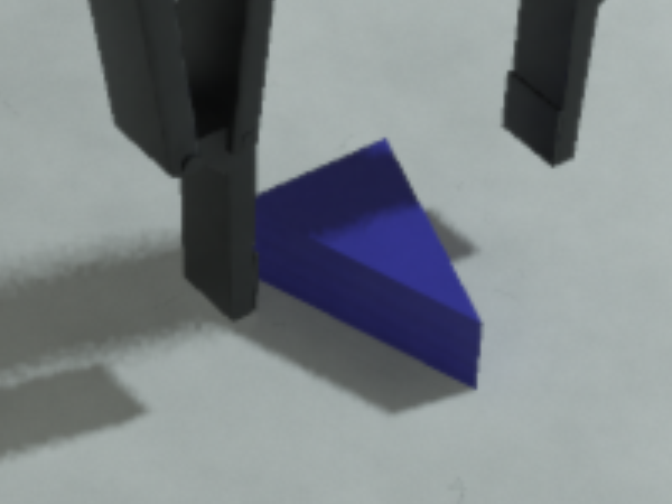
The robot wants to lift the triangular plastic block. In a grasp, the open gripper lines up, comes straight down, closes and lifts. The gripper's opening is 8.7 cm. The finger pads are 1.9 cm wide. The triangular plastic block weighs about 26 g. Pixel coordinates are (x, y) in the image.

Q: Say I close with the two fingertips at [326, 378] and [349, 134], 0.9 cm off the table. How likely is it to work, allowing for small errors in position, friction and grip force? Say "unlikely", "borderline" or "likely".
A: borderline
